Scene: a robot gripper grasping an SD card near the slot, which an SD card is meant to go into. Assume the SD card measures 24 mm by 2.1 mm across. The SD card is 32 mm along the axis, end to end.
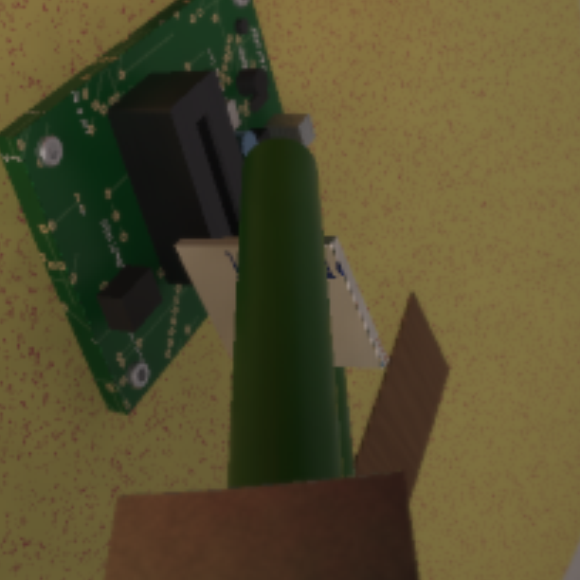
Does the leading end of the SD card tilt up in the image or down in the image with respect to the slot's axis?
Down
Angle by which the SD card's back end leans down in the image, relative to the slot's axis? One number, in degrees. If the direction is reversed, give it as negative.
-3
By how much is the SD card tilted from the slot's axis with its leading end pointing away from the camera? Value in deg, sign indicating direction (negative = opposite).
10
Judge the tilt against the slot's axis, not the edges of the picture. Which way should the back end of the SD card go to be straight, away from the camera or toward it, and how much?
Away from the camera, 10 degrees.
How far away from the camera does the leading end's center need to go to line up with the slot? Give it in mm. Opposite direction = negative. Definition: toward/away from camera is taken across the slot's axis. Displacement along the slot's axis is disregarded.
7.8
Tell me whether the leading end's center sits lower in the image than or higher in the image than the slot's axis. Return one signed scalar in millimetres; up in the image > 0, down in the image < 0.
-21.0
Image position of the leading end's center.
[205, 299]
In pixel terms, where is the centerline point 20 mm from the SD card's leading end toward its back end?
[298, 303]
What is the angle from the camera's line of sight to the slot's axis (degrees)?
57
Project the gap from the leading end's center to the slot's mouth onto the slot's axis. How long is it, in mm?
3.0 mm
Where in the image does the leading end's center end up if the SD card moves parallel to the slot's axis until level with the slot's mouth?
[190, 298]
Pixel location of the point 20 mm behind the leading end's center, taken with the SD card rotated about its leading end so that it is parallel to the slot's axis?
[310, 309]
